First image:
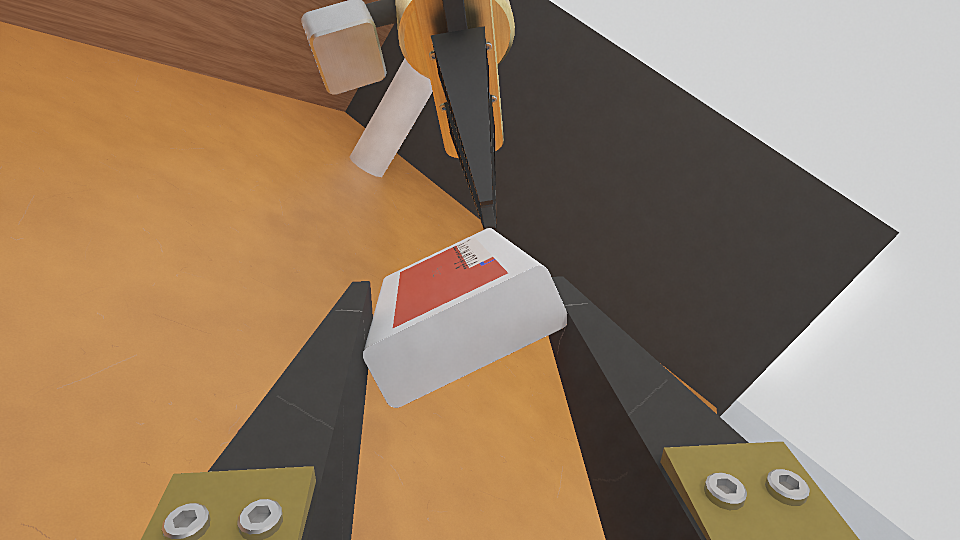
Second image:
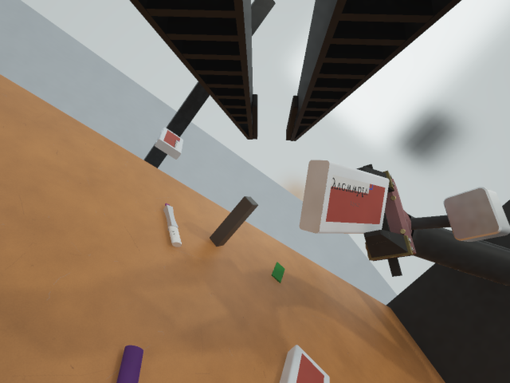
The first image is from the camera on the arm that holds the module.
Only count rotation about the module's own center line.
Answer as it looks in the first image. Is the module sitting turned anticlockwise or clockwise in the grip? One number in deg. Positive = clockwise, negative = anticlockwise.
-25

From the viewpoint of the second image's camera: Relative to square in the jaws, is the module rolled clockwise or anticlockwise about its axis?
Clockwise

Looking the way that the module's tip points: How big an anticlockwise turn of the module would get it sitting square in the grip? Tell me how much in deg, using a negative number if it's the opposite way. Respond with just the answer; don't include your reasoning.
-25
